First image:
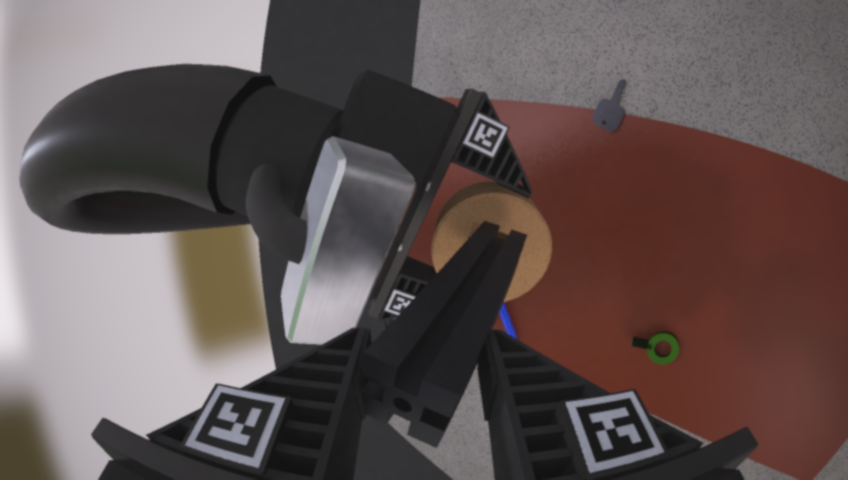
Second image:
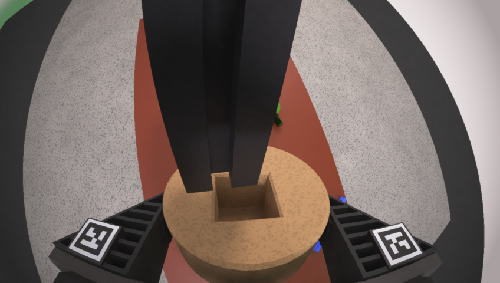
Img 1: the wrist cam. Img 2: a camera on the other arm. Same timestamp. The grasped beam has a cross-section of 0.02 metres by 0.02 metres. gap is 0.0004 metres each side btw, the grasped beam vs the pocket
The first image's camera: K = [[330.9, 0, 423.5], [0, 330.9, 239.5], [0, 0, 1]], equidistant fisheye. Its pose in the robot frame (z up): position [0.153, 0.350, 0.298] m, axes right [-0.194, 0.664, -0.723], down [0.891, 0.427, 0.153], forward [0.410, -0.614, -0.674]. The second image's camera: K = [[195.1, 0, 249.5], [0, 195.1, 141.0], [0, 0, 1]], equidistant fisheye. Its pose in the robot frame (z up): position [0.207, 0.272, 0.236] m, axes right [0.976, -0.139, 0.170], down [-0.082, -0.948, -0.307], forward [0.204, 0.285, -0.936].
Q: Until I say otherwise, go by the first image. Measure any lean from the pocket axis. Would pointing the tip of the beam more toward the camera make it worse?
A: No
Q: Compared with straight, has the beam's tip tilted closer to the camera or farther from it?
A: Farther from the camera.
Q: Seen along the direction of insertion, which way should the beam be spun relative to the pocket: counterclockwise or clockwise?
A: It should be spun clockwise.
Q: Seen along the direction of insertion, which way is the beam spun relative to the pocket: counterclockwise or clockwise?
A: It's spun counterclockwise.
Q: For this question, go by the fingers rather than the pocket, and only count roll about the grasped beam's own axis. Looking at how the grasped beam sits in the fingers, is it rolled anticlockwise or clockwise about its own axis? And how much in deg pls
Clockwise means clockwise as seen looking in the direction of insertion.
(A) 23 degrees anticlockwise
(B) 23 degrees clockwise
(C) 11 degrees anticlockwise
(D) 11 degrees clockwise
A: D
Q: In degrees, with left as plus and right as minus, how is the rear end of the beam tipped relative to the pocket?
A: +15°
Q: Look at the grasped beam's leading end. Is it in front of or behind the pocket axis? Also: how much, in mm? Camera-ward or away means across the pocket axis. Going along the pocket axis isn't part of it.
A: In front, 6.0 mm
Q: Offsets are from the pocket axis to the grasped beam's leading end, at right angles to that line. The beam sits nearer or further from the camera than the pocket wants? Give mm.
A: Nearer, 6.0 mm.
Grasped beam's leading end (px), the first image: (499, 247)
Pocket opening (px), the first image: (487, 249)
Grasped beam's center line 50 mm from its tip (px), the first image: (468, 301)
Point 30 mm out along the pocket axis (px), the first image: (491, 280)
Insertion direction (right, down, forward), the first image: [0.11, -0.39, 0.91]
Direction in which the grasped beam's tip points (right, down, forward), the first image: [0.40, -0.31, 0.86]
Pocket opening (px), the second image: (244, 194)
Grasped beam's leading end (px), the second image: (218, 160)
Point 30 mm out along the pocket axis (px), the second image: (247, 112)
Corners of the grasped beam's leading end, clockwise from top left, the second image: (185, 139), (243, 134), (257, 184), (187, 193)
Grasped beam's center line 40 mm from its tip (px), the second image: (216, 23)
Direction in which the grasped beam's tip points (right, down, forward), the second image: [-0.10, 0.66, 0.74]
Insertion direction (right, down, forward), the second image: [-0.04, 0.85, 0.52]
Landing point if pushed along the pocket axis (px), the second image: (220, 191)
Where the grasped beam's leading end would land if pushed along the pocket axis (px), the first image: (497, 236)
